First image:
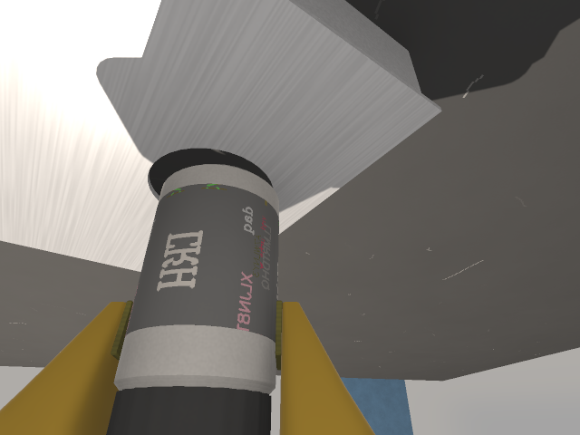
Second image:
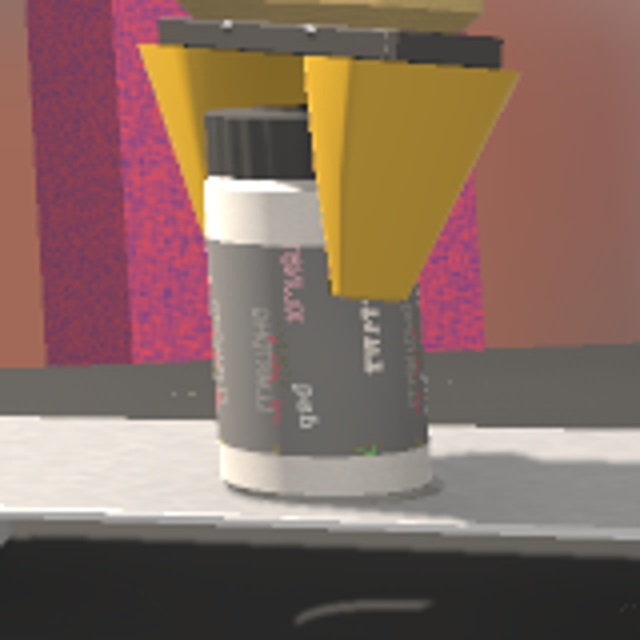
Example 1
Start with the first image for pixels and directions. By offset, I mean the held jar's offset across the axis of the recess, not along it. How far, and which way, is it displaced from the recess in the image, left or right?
3.7 mm right
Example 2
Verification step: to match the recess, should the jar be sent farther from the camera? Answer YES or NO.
NO
